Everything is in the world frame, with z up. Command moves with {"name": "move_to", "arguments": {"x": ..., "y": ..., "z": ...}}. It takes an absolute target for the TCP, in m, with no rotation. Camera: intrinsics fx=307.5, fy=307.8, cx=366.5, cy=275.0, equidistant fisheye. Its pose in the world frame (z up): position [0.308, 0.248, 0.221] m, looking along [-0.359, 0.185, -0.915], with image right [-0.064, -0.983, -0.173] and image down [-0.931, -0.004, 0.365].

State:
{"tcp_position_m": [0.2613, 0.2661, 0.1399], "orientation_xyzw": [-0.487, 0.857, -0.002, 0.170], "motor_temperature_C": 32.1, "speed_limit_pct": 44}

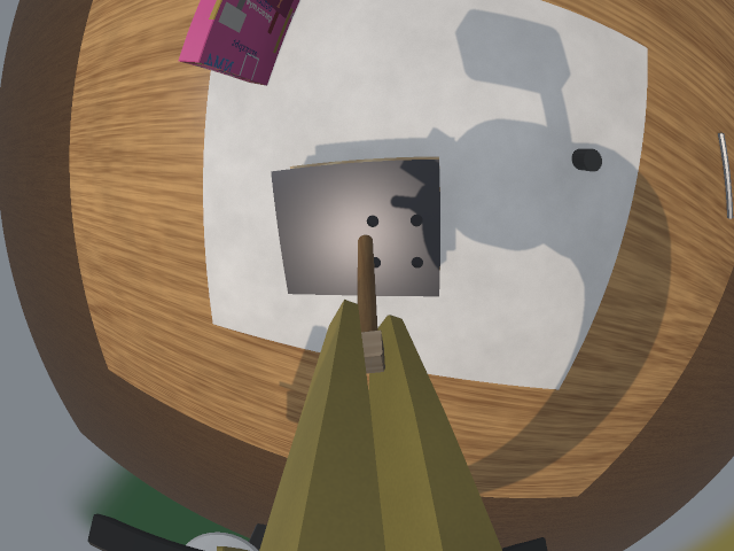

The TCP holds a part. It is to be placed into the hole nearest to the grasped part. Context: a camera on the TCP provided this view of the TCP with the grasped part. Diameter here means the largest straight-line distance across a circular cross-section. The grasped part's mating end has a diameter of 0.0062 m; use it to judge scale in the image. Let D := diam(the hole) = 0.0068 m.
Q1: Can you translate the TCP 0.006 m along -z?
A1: {"name": "move_to", "arguments": {"x": 0.2613, "y": 0.2661, "z": 0.1339}}
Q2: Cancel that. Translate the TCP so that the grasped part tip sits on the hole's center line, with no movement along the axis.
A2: {"name": "move_to", "arguments": {"x": 0.2614, "y": 0.2696, "z": 0.1399}}
